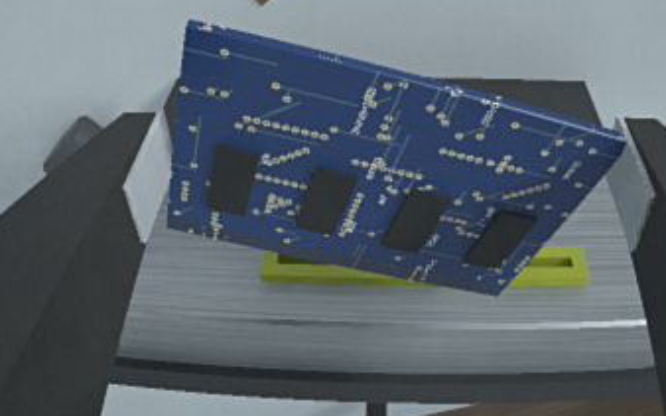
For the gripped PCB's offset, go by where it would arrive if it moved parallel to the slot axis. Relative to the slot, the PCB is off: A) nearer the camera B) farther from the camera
A
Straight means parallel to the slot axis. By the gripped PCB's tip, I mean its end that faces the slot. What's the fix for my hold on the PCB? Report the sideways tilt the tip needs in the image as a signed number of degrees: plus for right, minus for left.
17°
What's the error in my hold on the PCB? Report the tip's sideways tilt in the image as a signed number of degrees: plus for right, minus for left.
-17°
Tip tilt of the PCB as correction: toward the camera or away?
As correction, the tip should be tilted 10° toward the camera.
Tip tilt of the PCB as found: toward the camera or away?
As found, the tip is tilted 10° away from the camera.
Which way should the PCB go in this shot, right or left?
It should go right.
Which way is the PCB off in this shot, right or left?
It's off to the left.
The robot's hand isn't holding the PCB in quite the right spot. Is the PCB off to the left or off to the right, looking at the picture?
It's off to the left.
